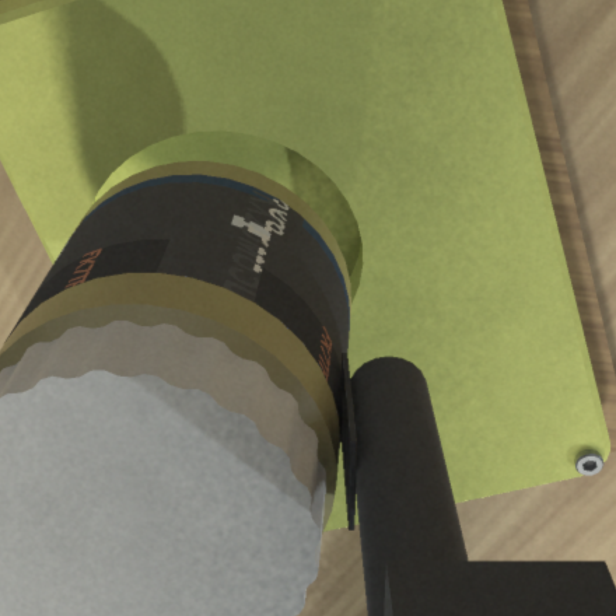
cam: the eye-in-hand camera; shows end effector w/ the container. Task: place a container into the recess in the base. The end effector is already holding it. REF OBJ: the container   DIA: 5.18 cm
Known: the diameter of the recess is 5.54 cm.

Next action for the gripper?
Swing the container's back end 4° to the right and 4° further from the camera, pivoting on its leading end. Shift the container 1.7 mm to the right and 5.1 mm further from the camera. Then guide it straight in.
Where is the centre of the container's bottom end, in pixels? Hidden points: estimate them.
(208, 290)
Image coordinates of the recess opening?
(223, 258)
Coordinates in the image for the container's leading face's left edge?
(78, 264)
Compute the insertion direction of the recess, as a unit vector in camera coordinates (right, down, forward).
[0.04, -0.50, 0.87]
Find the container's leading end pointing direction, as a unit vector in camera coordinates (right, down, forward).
[0.09, -0.42, 0.90]
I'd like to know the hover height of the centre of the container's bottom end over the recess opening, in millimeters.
20.1
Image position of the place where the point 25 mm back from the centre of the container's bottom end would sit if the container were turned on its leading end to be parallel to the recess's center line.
(193, 374)
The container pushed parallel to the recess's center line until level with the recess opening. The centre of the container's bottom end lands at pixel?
(218, 235)
